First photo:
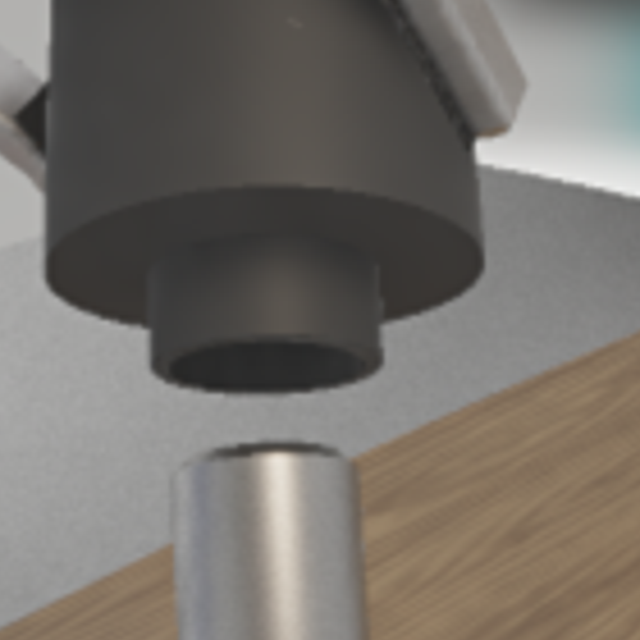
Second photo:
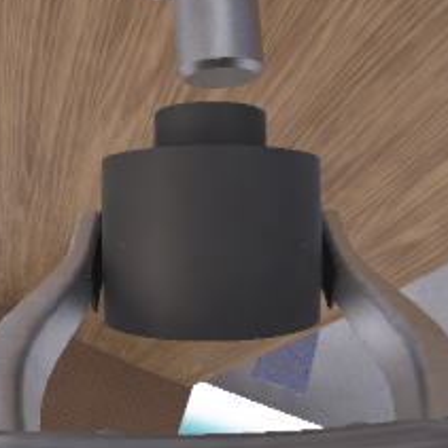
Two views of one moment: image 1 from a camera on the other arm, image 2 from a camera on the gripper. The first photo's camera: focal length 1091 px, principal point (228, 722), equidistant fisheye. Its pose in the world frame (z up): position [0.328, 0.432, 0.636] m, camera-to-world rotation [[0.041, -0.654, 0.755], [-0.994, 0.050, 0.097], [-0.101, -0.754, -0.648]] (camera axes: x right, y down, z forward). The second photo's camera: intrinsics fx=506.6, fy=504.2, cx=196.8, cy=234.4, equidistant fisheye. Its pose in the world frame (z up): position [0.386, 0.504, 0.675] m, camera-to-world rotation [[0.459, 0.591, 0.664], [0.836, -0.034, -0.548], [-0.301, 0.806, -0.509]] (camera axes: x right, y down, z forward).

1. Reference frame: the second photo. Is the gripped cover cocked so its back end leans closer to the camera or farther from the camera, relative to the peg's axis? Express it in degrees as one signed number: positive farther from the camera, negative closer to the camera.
0

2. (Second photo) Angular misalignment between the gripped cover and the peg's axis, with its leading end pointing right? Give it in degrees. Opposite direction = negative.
+3

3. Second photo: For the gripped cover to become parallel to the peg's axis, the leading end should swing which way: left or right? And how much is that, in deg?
Left, 3 degrees

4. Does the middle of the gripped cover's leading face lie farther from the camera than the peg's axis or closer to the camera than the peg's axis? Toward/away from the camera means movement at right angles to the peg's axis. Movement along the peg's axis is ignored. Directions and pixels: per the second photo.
Closer

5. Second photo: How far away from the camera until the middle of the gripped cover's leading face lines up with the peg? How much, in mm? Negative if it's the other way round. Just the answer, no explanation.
+3.4

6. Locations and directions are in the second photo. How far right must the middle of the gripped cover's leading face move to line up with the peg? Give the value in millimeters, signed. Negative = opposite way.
+3.4

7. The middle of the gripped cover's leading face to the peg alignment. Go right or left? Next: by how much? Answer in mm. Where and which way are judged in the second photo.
Right, 3.4 mm
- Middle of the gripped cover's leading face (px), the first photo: (266, 368)
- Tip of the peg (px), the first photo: (263, 459)
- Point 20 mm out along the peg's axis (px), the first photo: (254, 310)
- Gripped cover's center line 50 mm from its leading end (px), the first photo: (255, 26)
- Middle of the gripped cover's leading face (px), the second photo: (210, 114)
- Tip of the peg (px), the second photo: (221, 78)
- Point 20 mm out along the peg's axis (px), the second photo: (225, 151)
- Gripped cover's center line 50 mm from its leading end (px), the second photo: (211, 309)
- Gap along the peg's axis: 10.5 mm
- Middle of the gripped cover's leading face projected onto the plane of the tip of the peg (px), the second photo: (207, 75)
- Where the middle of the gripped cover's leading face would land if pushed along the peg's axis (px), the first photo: (271, 450)
